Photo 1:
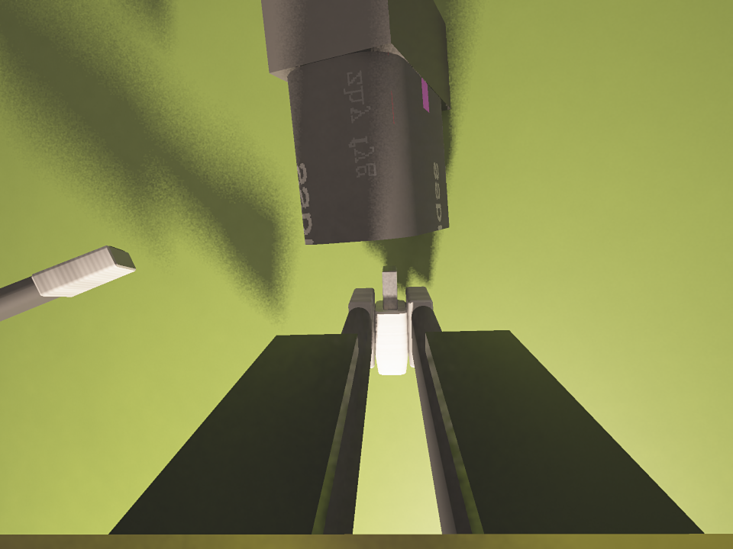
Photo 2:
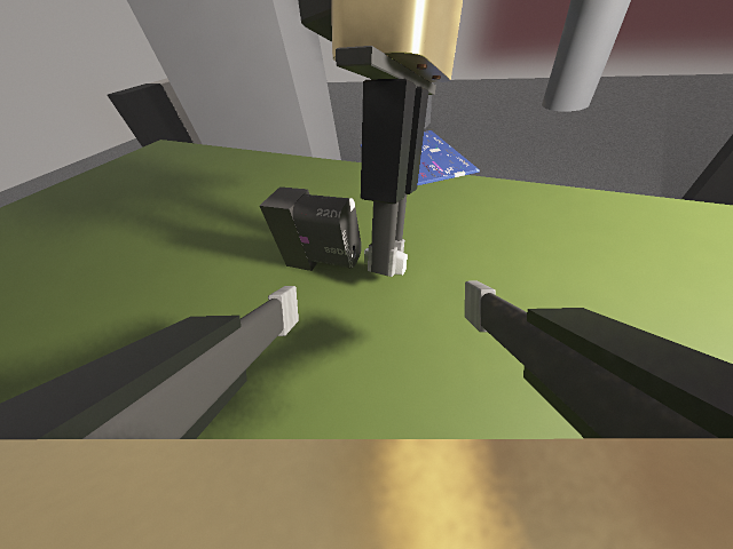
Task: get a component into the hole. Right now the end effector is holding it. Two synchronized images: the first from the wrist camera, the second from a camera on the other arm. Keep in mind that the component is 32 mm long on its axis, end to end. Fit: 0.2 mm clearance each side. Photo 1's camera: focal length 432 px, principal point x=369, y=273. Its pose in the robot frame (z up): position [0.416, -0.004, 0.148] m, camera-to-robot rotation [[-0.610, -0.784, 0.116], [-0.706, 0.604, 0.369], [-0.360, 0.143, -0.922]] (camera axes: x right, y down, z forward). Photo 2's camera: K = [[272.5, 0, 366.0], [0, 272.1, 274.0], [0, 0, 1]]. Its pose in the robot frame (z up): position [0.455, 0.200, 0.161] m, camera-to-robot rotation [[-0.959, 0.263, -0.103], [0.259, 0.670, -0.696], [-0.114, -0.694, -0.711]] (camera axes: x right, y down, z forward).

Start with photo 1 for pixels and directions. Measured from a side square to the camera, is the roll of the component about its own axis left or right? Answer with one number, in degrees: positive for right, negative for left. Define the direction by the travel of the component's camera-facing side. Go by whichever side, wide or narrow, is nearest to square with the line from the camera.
0

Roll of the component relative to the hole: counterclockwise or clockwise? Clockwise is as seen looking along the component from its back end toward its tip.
clockwise

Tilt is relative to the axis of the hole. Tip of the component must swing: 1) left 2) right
1

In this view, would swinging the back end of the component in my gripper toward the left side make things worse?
Yes

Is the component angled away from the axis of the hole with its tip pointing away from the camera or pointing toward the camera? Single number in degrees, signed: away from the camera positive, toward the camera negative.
-2

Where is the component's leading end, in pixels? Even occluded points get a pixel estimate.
x=389, y=268

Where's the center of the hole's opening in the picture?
x=399, y=231

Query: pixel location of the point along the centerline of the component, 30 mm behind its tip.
x=392, y=359

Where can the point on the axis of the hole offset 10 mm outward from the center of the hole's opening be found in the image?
x=402, y=263

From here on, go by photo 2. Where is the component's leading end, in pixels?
x=365, y=255

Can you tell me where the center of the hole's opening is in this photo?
x=354, y=251

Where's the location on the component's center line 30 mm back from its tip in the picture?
x=401, y=264

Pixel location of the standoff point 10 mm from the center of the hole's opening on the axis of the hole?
x=365, y=253

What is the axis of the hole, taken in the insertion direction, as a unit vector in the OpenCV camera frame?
[-0.93, -0.17, 0.32]

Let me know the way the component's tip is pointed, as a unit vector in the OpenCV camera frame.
[-0.91, -0.23, 0.35]

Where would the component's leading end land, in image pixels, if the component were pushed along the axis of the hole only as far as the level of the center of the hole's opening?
x=352, y=253

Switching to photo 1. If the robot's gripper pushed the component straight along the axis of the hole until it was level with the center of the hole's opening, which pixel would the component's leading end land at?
x=386, y=233

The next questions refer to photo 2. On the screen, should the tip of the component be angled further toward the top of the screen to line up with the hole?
No
